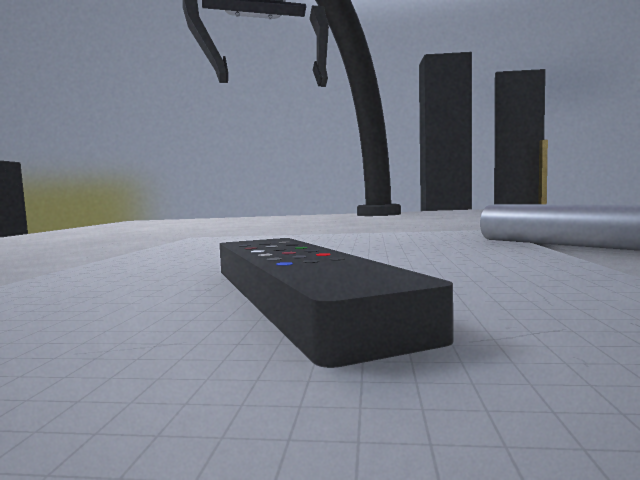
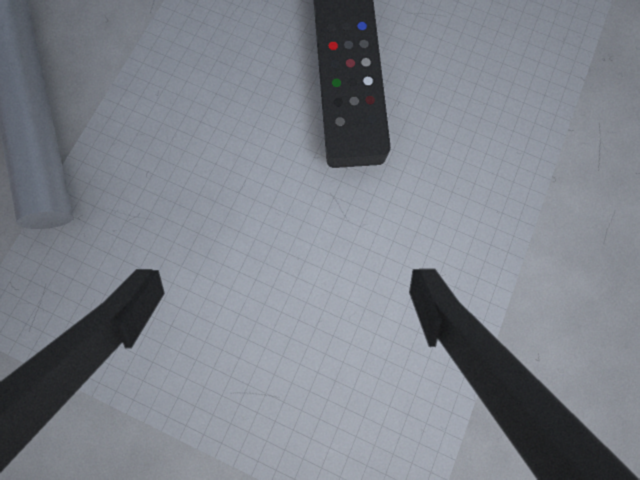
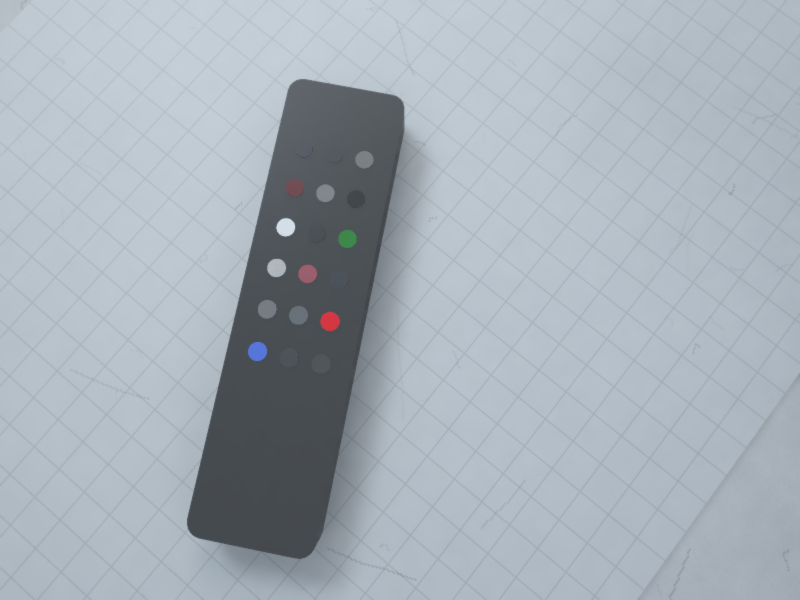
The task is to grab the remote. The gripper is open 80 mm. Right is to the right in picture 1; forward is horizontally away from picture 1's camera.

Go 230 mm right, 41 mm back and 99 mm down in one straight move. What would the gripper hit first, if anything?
Nothing
